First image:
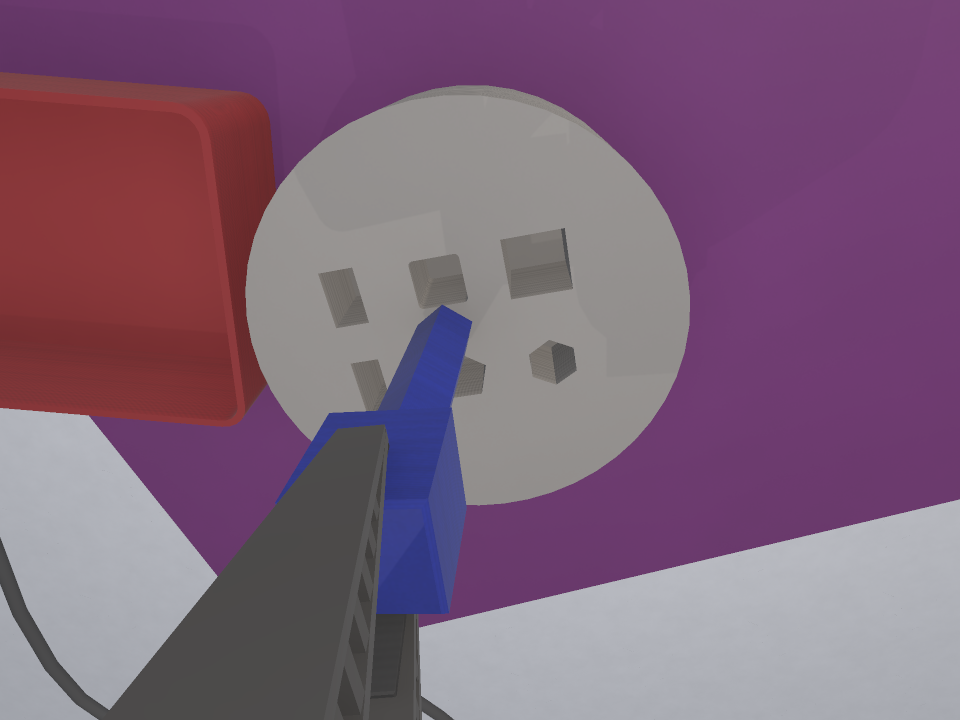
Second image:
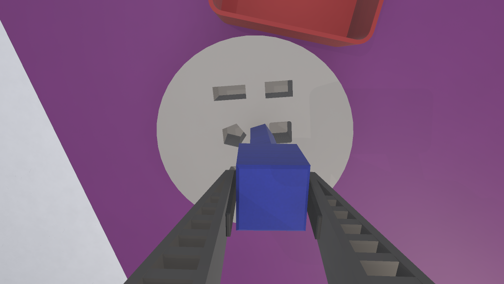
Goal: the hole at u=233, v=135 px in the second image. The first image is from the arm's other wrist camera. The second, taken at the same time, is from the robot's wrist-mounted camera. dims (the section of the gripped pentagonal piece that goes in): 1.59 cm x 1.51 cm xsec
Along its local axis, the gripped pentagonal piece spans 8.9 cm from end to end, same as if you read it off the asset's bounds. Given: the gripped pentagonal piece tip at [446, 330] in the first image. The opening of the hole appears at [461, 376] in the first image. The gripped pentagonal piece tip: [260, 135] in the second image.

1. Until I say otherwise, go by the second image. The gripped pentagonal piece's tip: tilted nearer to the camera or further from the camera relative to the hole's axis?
Further
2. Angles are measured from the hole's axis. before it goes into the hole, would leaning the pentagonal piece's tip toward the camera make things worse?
no
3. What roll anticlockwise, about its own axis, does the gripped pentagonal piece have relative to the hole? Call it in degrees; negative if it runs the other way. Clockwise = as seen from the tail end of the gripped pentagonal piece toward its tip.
-5.0
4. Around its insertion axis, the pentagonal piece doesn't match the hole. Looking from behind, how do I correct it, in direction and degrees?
Counter-clockwise by 5.0°
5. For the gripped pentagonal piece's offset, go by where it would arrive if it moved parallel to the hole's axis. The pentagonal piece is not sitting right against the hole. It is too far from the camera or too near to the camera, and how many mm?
Too near to the camera, by 3 mm.
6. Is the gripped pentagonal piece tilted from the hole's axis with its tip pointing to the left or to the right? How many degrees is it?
Left, 0.8 deg
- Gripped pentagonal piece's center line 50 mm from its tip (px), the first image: [412, 425]
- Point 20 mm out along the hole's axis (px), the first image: [456, 411]
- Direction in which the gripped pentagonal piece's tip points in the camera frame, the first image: [0.09, -0.45, 0.89]
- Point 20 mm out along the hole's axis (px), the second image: [231, 145]
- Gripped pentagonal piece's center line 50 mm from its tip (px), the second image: [265, 160]
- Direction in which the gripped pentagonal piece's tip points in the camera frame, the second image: [-0.01, -0.25, 0.97]
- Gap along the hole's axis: 5 mm
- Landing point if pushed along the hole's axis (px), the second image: [260, 133]
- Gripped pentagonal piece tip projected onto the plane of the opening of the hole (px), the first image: [447, 324]
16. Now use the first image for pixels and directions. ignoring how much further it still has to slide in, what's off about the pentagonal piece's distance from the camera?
it's too close
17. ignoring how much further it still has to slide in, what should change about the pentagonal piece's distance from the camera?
make it farther
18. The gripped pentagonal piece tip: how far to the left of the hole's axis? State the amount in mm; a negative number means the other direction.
7
